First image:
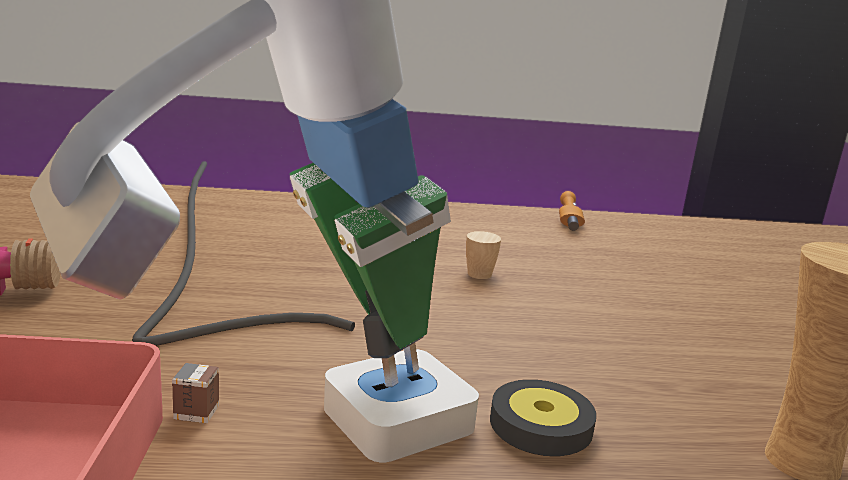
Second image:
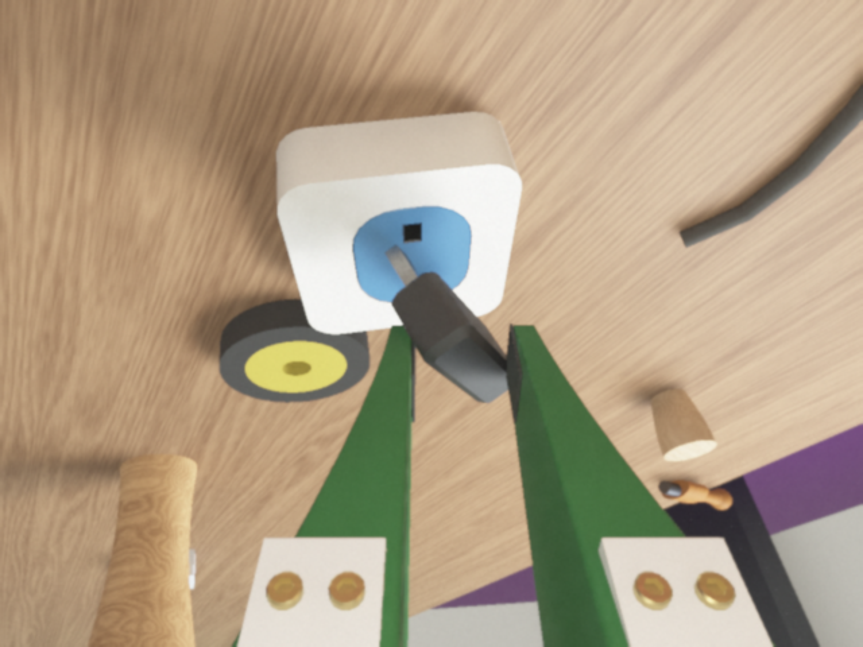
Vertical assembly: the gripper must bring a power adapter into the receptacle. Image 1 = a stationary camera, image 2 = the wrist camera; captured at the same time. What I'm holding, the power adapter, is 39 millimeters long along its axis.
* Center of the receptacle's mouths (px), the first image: [397, 382]
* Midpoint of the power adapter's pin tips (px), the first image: [403, 378]
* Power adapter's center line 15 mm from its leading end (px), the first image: [399, 351]
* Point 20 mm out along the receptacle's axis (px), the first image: [400, 348]
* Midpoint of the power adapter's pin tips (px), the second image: [412, 270]
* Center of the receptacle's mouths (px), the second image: [413, 259]
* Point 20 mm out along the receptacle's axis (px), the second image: [423, 316]
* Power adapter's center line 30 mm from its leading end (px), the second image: [461, 346]
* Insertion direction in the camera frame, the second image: [-0.15, -0.82, 0.55]
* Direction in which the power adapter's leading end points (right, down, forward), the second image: [-0.44, -0.71, 0.55]
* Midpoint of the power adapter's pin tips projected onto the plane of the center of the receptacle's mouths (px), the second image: [412, 266]
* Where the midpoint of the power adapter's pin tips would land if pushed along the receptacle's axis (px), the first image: [402, 381]
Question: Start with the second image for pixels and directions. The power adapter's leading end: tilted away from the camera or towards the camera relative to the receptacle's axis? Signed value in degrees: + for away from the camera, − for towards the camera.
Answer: 2
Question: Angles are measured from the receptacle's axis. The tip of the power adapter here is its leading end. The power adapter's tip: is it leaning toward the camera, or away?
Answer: away
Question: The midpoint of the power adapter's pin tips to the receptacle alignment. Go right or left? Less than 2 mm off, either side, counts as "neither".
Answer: neither
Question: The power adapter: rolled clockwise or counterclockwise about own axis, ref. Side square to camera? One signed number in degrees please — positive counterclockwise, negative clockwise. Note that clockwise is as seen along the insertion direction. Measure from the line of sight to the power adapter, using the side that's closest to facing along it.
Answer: 8
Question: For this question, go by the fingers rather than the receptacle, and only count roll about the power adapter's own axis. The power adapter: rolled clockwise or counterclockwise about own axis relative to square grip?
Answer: Counterclockwise
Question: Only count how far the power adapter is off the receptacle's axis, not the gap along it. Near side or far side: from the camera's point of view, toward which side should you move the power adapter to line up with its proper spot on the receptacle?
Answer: Near side
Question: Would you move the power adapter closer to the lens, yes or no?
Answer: Yes
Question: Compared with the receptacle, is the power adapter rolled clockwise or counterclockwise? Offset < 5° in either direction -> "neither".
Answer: Counterclockwise
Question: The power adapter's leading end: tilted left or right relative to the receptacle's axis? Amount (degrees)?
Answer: Left, 18°
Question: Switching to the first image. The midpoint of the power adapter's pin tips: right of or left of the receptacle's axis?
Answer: Right
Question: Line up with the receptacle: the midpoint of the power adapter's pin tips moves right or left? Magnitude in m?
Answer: Left, 0.0026 m
